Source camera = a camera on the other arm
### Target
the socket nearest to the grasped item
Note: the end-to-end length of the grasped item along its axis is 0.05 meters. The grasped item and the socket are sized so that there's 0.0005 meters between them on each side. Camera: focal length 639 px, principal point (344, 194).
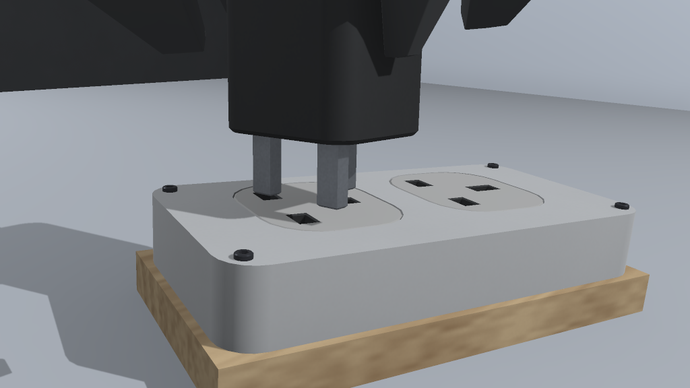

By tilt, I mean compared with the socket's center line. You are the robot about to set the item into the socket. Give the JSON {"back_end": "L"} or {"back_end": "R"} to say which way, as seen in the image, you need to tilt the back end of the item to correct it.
{"back_end": "R"}
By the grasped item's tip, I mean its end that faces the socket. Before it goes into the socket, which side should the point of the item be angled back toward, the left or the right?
It should be angled back toward the left.
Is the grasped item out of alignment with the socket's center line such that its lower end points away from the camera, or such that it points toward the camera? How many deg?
Toward, 3°
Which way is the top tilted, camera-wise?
Away from the camera.
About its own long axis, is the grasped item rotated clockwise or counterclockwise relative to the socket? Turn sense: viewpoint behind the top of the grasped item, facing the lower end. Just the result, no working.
Counterclockwise
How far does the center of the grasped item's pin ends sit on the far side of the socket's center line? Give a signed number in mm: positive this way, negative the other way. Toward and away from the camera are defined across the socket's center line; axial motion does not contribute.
-4.0
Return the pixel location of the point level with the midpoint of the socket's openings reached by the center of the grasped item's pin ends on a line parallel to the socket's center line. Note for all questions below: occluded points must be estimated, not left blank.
(322, 207)
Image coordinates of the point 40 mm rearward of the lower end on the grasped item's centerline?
(325, 37)
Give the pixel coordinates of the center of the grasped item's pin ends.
(322, 194)
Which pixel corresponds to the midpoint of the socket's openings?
(316, 203)
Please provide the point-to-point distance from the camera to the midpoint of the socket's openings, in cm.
17.2 cm
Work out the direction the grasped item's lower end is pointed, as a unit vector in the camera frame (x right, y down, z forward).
[-0.02, 0.98, 0.21]
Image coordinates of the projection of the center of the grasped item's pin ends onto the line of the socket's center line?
(317, 190)
